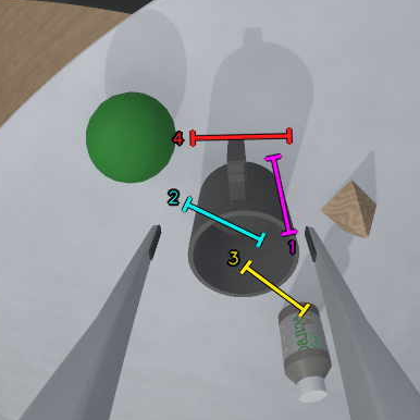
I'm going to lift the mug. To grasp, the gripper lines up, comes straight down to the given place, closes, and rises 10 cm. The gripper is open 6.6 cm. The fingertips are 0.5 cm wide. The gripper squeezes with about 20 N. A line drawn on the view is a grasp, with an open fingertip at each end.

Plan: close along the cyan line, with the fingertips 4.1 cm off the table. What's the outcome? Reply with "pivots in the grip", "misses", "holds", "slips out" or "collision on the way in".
holds
